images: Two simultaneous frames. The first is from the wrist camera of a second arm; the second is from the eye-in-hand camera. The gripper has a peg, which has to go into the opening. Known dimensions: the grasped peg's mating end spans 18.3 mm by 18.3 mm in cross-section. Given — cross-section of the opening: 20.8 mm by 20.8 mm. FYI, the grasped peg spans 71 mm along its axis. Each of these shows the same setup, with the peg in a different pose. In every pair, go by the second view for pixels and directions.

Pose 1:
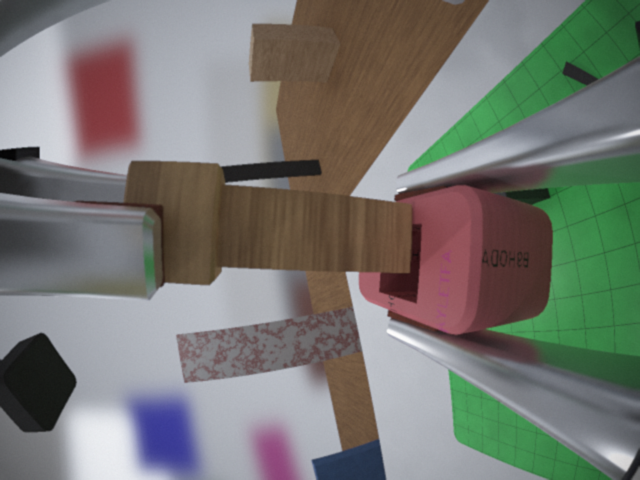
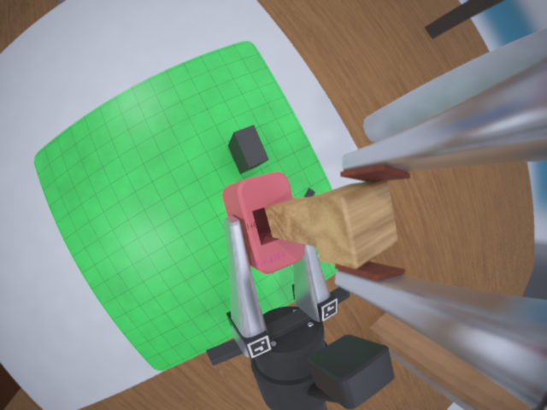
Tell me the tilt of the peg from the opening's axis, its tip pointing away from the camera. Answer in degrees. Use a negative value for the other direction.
+1

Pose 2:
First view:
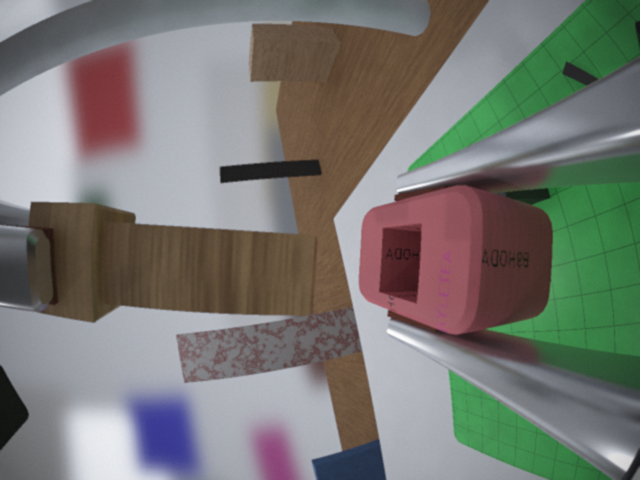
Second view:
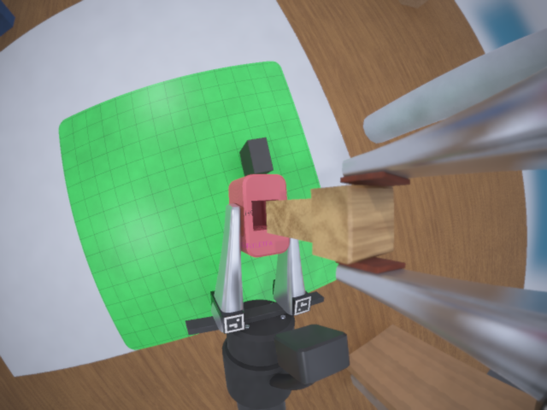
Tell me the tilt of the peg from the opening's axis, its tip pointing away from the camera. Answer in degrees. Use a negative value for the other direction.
0

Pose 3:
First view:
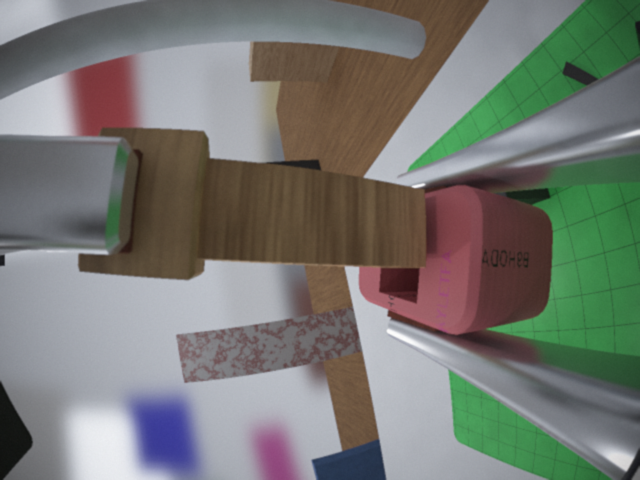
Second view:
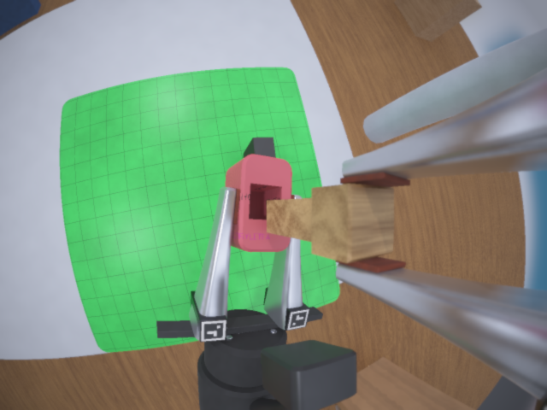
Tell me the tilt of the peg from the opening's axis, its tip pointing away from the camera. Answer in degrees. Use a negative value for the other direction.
+1

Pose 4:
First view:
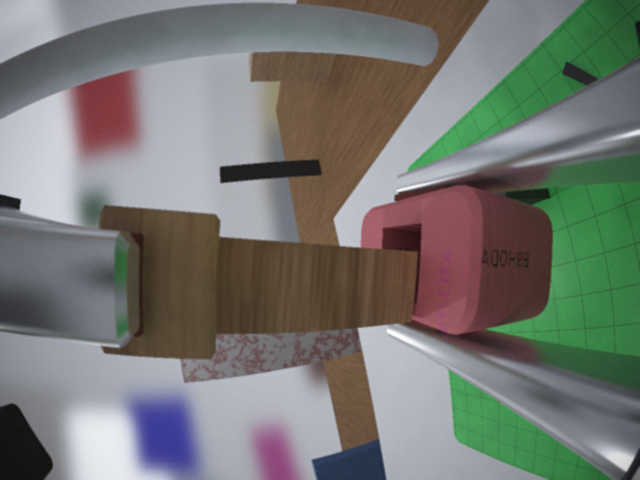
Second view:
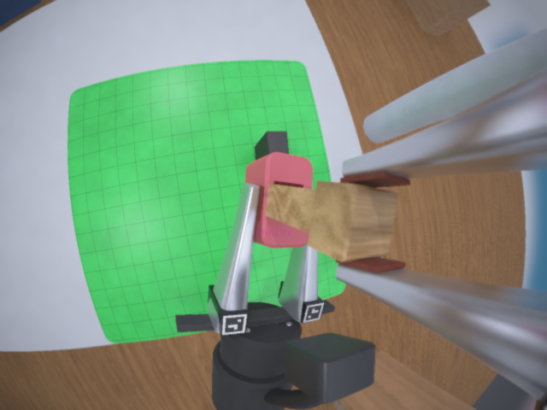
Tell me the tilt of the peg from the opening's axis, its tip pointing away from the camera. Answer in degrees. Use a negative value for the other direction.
+1

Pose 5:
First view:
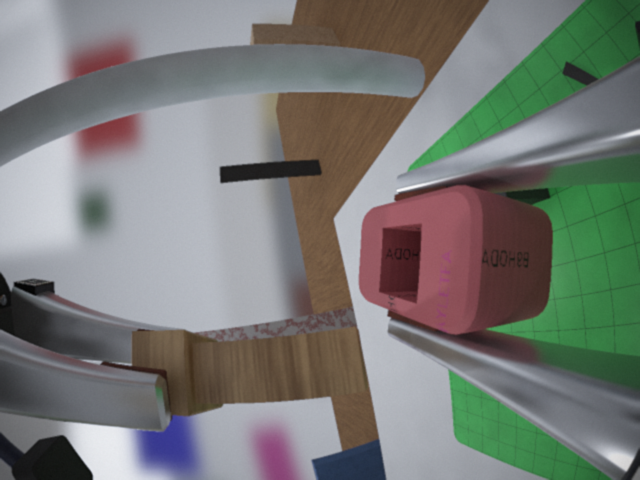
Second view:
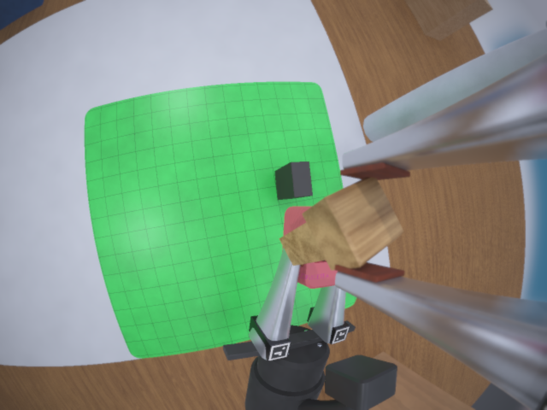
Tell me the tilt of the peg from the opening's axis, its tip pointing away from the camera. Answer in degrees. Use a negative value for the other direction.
+15

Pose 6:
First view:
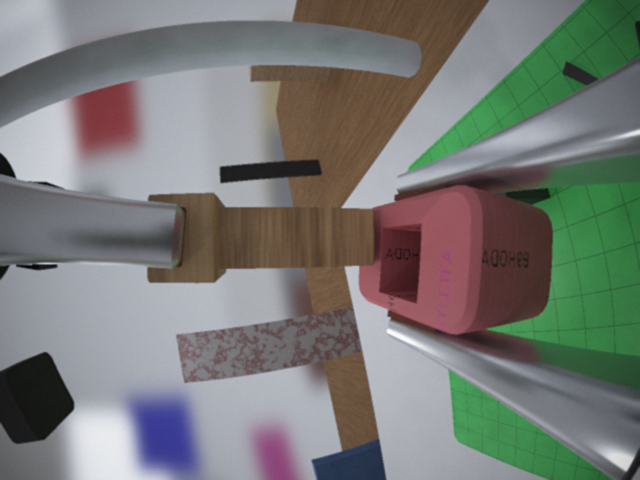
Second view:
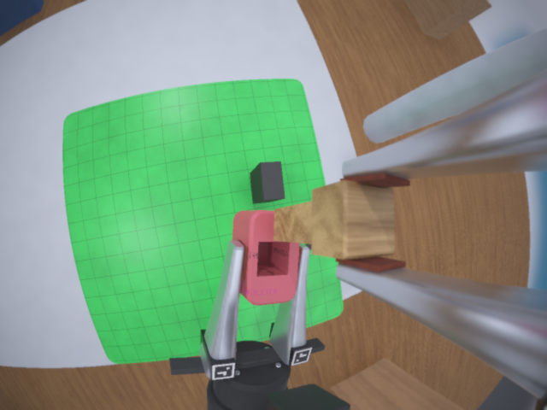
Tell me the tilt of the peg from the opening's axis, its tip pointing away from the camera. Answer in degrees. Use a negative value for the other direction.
+5
